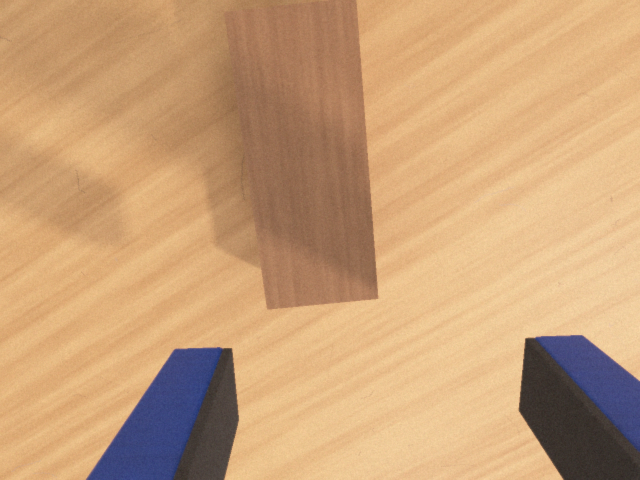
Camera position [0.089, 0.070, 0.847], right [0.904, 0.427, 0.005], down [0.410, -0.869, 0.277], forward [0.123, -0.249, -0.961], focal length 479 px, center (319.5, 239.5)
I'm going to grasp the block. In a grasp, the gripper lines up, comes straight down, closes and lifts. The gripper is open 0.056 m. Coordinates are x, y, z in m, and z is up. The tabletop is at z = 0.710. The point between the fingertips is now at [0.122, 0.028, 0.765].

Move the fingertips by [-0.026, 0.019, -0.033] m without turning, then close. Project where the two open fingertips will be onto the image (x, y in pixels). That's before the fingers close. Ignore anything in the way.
[189, 208] and [415, 200]

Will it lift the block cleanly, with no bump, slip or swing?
Yes.
